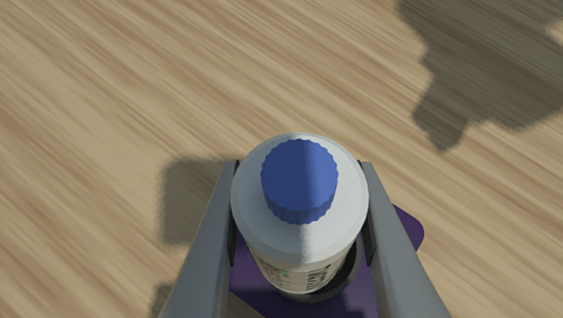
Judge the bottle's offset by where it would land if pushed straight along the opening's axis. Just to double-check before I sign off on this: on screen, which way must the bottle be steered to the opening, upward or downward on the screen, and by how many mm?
Upward, 2 mm
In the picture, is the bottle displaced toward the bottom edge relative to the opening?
Yes
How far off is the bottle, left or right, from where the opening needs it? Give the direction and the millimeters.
5 mm left
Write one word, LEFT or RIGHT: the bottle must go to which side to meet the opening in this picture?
RIGHT
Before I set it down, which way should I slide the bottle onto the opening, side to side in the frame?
Right
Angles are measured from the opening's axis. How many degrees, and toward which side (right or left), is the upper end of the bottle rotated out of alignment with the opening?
3° to the left
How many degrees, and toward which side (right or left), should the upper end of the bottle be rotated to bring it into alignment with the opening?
3° to the right
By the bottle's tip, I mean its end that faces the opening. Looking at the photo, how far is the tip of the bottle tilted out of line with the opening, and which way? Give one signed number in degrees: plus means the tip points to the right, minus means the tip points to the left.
3°
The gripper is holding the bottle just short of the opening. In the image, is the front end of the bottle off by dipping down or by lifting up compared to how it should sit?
down
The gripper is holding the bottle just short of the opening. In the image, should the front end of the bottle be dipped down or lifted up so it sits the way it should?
up
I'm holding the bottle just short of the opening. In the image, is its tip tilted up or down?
Down
